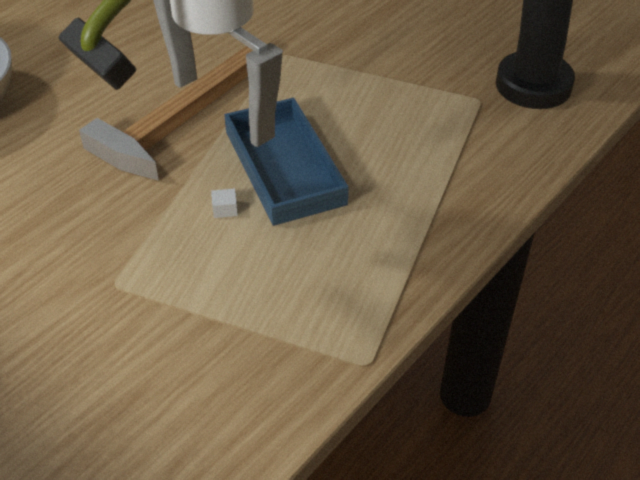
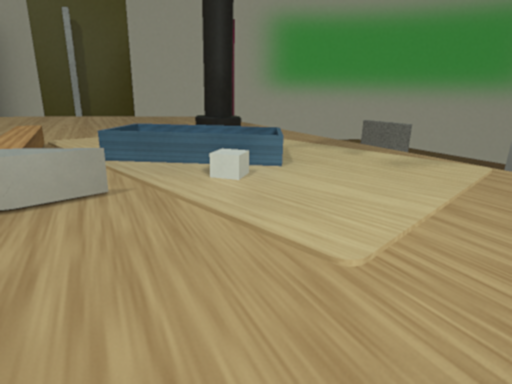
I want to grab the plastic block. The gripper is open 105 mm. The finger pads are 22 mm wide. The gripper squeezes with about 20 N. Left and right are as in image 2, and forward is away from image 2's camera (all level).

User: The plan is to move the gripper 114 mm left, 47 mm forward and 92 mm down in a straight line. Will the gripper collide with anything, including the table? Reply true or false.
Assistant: false
